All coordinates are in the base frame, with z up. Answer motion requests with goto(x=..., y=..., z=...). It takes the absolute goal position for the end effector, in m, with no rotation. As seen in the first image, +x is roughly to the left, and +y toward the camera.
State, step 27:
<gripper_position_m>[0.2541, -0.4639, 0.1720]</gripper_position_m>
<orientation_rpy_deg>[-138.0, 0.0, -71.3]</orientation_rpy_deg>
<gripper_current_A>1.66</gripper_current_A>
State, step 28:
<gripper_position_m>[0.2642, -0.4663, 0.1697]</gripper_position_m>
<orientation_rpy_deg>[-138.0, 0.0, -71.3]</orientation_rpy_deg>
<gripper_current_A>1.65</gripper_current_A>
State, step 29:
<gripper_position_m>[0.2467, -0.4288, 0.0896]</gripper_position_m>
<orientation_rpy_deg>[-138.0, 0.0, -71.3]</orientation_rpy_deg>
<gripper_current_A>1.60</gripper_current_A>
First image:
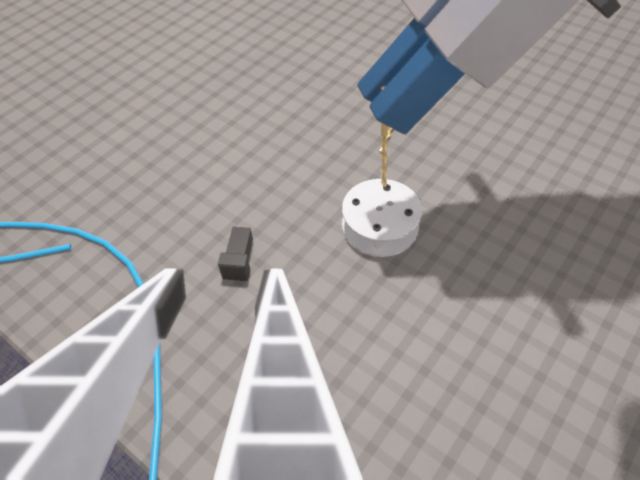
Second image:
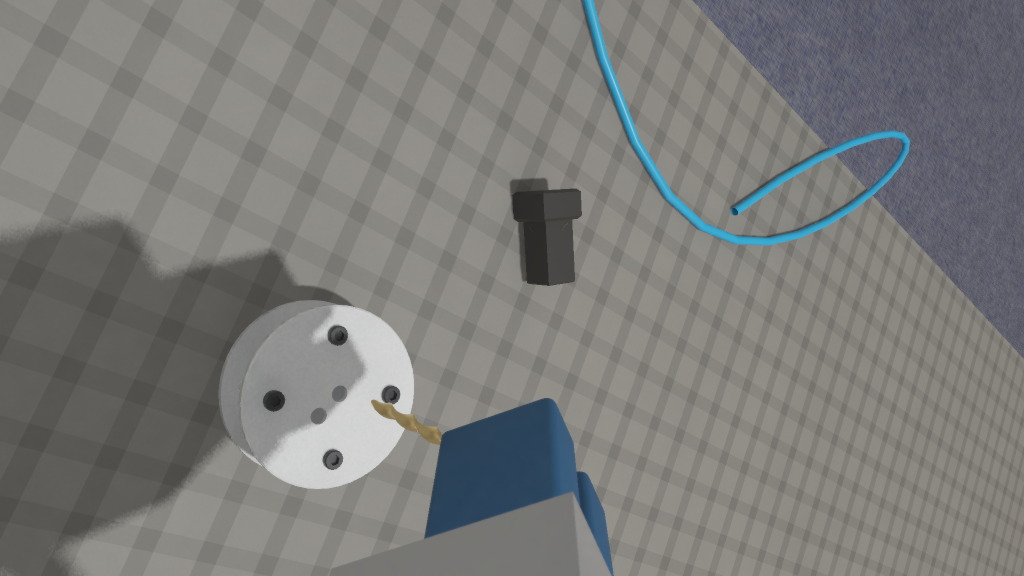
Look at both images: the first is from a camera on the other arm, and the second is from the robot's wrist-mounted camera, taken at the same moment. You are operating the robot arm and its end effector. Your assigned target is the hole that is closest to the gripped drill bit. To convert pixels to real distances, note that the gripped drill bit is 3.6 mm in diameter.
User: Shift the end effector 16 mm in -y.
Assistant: goto(x=0.2467, y=-0.4448, z=0.0896)
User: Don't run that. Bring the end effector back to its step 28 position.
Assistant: goto(x=0.2642, y=-0.4663, z=0.1697)
